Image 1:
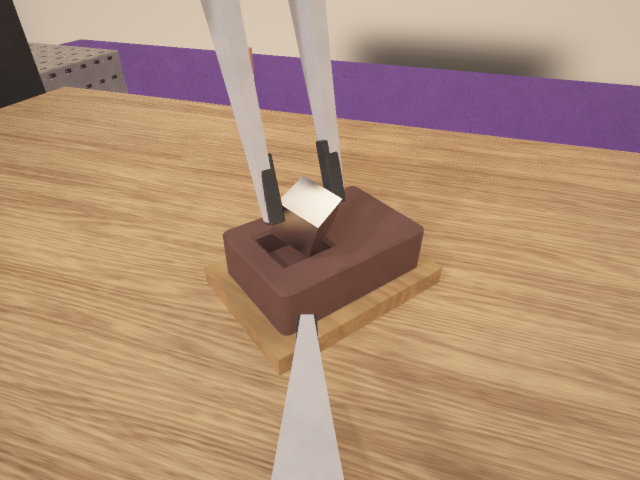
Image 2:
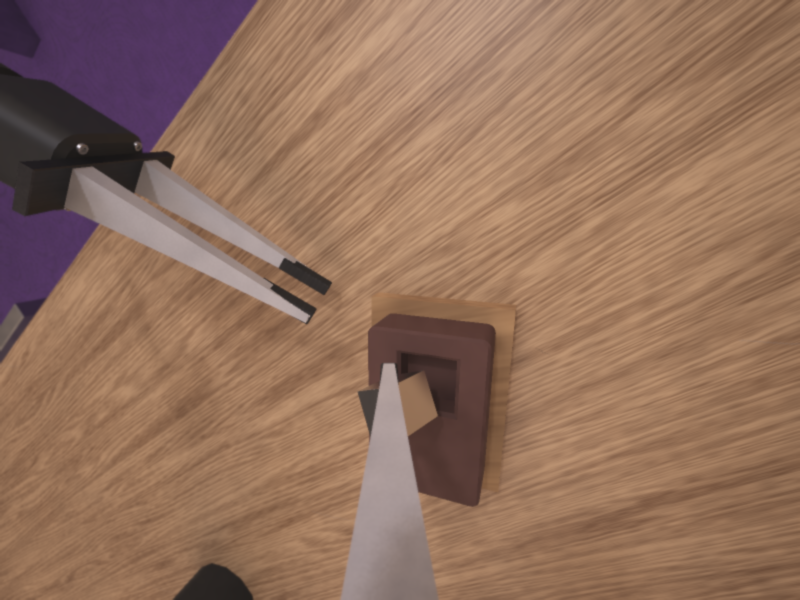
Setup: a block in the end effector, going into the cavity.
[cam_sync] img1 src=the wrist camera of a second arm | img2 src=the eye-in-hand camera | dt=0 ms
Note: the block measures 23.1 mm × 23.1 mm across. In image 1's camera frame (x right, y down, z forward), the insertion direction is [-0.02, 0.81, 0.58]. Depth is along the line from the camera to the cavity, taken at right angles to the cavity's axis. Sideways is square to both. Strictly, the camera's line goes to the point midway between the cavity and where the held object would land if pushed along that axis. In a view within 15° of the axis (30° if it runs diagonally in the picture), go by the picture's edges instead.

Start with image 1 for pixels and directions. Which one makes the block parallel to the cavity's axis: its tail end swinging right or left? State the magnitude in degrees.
left, 10.4 degrees
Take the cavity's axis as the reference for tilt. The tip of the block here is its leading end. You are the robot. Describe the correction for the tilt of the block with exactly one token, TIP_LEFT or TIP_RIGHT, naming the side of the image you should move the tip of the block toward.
TIP_RIGHT
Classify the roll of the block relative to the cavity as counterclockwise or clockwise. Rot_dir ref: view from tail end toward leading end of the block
counterclockwise
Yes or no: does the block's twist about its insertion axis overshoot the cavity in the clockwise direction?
No
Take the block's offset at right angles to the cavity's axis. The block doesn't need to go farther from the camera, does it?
Yes, it does.
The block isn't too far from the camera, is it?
No, it isn't.
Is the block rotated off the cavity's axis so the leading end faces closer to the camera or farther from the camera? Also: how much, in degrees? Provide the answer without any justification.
farther, 19.4 degrees
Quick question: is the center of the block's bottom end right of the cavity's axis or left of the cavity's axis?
right
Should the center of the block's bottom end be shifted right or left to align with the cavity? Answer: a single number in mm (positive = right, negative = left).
-5
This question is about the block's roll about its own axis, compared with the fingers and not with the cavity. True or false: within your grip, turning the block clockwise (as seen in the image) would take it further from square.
False
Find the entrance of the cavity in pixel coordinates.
(292, 240)
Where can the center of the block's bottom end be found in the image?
(301, 231)
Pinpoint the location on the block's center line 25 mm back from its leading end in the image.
(310, 200)
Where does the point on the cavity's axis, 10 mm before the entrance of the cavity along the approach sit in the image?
(292, 225)
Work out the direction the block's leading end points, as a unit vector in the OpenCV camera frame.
[-0.21, 0.57, 0.80]
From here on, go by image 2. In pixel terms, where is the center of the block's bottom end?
(413, 394)
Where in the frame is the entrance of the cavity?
(426, 384)
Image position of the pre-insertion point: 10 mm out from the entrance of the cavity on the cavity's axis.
(421, 393)
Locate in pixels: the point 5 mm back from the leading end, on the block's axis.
(407, 398)
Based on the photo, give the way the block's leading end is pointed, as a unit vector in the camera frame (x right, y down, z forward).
[0.66, -0.15, 0.74]
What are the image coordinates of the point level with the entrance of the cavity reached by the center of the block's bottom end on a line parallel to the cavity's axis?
(418, 387)
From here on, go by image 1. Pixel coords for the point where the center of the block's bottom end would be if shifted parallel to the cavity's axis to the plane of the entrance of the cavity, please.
(301, 243)
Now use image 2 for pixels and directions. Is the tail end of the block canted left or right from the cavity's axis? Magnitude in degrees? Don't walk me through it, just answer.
left, 20.4 degrees
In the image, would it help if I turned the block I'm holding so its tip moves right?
No
